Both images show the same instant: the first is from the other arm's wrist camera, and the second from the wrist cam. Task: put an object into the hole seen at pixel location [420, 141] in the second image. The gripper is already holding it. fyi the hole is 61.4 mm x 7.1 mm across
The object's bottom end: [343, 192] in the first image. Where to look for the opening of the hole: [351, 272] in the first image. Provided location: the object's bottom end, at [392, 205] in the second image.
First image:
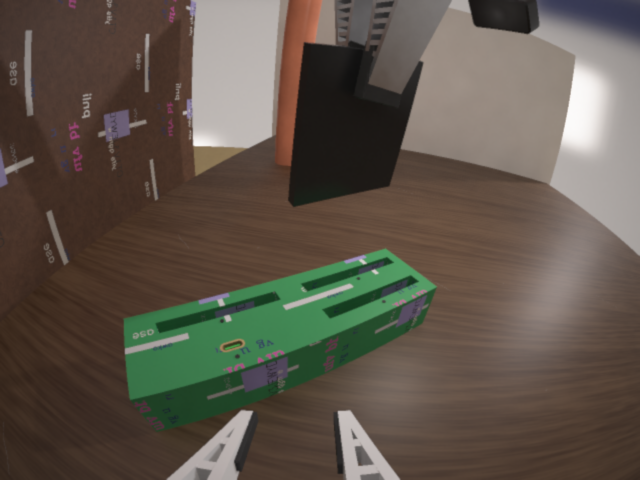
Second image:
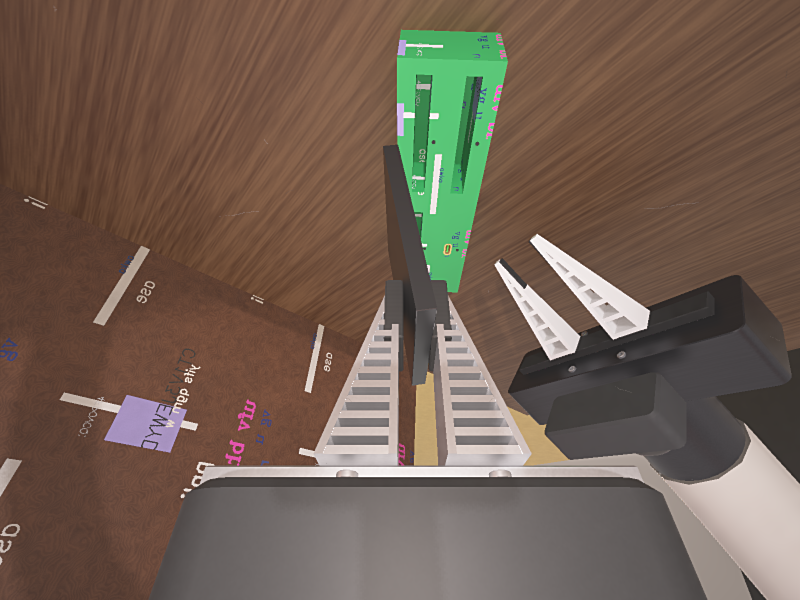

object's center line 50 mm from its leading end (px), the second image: [411, 301]
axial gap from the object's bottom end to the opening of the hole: 44.0 mm
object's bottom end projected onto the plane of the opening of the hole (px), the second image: [398, 147]
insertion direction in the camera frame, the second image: [0.05, -0.82, 0.58]
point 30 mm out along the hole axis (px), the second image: [419, 178]
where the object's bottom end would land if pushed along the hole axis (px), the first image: [334, 263]
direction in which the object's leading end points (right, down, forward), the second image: [-0.15, -0.84, 0.52]

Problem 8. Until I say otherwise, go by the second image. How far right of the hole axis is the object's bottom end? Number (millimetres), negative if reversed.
-11.1
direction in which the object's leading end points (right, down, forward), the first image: [-0.13, 0.74, 0.66]

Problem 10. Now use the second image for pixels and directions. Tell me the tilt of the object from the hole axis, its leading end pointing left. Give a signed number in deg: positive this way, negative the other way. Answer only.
12

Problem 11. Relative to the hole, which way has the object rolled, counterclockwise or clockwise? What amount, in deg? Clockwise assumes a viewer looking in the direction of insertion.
counterclockwise, 1°
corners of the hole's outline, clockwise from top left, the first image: [300, 283], [386, 256], [394, 262], [307, 291]

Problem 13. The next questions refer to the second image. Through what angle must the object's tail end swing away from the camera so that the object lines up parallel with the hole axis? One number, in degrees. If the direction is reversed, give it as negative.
-3

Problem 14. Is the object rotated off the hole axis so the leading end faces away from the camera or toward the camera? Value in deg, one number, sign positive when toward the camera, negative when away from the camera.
3
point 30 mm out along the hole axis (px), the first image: [359, 225]
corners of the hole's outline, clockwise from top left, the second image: [416, 74], [432, 75], [424, 192], [411, 191]

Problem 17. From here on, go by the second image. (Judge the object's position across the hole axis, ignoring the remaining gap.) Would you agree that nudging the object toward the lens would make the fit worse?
No

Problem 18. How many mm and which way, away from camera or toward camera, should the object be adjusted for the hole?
4.5 mm toward the camera.

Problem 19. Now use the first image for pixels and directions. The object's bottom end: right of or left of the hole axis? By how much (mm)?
left, 10.3 mm

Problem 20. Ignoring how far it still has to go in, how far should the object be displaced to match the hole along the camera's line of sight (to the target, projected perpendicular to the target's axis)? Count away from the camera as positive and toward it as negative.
-6.1 mm

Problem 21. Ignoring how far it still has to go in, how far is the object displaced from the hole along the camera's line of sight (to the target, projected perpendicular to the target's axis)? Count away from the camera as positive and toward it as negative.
+6.1 mm
